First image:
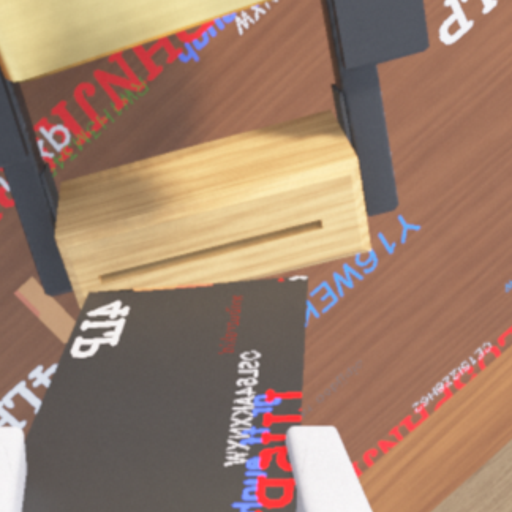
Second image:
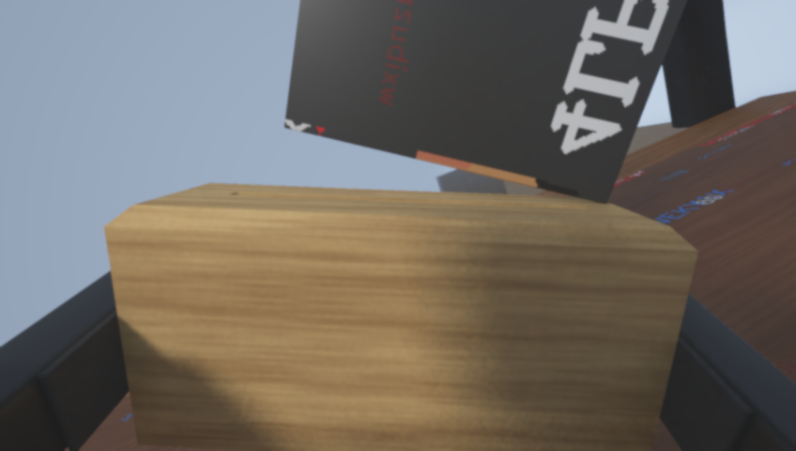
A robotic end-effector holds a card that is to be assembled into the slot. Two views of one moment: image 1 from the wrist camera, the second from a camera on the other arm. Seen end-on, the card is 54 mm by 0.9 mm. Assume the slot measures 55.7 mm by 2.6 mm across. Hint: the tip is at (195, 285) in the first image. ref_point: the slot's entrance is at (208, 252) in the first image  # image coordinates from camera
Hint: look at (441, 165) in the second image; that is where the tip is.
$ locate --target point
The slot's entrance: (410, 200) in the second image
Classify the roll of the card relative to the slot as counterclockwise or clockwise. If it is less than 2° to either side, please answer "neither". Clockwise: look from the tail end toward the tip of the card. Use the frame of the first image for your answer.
Clockwise
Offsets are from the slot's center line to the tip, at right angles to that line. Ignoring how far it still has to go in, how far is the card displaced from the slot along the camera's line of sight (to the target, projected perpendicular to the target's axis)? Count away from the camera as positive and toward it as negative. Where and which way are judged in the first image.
+5.5 mm
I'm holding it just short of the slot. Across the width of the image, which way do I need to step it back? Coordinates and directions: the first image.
To the right.
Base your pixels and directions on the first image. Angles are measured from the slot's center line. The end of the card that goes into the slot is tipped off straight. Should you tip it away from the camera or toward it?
toward
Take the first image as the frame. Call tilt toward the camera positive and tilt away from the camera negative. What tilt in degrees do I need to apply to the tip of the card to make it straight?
+2°
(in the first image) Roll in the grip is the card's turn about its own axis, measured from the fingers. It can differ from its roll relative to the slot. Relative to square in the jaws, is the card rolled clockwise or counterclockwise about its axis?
Counterclockwise
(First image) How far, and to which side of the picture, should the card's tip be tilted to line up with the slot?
11° to the left
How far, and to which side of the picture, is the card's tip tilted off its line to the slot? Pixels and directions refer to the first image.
11° to the right
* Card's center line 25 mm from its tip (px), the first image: (182, 339)
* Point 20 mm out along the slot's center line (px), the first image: (216, 293)
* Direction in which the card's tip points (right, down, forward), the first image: [0.19, -0.55, 0.81]
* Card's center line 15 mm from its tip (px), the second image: (465, 69)
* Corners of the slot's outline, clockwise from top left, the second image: (228, 194), (236, 191), (587, 205), (595, 209)
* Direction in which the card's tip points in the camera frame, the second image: [-0.21, 0.93, 0.30]
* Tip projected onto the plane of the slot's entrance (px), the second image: (439, 195)
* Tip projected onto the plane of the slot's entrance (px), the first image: (193, 275)
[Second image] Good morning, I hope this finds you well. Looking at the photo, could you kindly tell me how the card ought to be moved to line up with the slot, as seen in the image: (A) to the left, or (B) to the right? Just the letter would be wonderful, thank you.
A
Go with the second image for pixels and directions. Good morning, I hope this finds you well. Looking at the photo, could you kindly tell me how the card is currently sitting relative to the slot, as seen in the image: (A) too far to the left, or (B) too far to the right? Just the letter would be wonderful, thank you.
B
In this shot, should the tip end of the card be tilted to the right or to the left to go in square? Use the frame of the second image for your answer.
It should be tilted to the right.
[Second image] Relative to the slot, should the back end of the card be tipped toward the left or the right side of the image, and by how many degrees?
Toward the left side, 11 degrees
